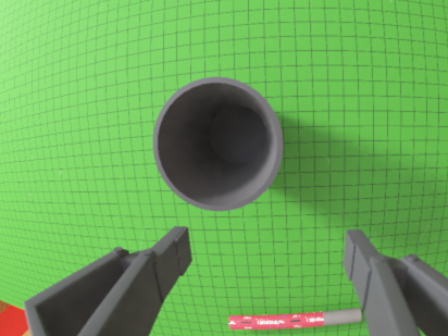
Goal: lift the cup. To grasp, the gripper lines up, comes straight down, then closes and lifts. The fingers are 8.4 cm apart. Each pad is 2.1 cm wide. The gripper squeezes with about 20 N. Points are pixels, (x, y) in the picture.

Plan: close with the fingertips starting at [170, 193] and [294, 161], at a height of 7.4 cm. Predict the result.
It's held firmly, and lifts cleanly.
